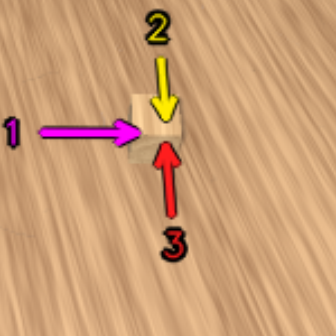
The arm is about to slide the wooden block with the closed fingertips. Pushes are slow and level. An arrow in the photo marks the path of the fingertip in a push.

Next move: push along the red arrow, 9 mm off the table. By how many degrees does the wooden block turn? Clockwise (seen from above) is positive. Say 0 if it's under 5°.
-20
